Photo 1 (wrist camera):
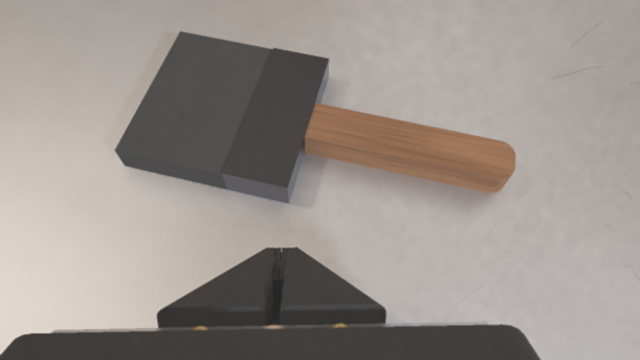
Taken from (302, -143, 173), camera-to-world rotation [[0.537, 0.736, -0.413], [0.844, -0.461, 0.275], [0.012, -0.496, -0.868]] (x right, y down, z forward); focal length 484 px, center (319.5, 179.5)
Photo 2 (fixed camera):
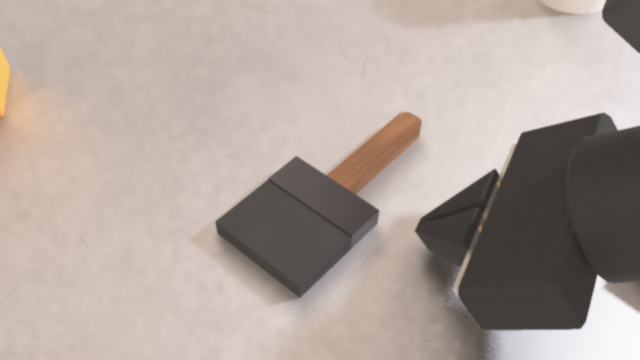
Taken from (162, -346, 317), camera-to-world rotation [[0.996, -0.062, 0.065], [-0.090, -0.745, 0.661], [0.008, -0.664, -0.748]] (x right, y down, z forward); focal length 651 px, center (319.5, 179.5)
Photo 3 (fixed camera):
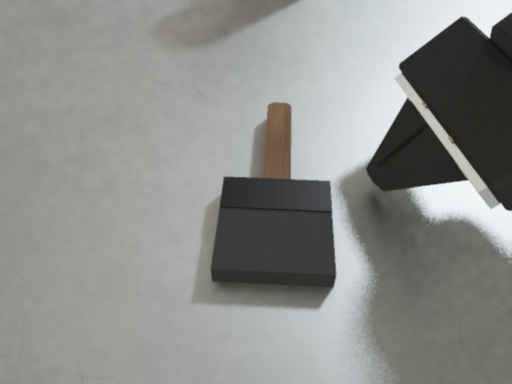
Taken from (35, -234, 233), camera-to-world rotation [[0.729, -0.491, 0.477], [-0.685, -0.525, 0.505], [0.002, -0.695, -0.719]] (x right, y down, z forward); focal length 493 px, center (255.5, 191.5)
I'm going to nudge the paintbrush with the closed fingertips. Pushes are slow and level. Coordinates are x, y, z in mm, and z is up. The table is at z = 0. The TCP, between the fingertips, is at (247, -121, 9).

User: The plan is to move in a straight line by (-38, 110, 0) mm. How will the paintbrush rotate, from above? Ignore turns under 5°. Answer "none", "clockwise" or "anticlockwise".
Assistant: anticlockwise
